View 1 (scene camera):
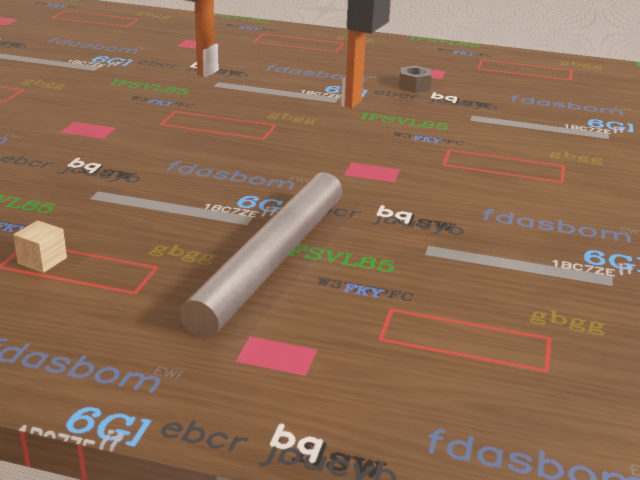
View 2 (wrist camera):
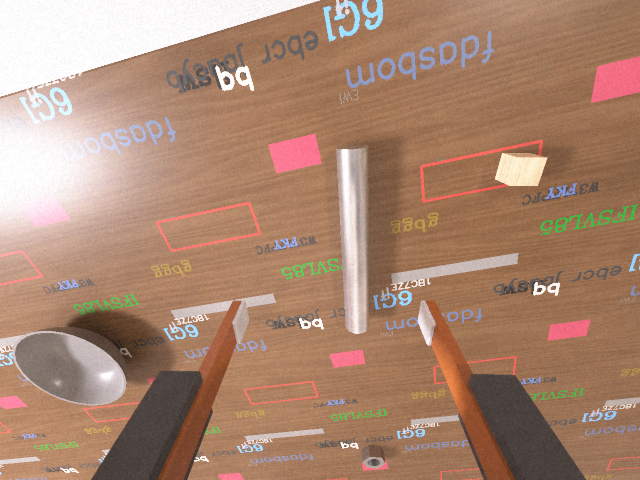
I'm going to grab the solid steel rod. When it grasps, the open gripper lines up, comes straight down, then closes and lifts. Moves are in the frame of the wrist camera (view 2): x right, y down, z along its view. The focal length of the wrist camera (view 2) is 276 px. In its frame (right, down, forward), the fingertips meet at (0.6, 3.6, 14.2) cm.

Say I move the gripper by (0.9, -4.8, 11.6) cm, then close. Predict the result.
It slips out of the fingers as they lift.
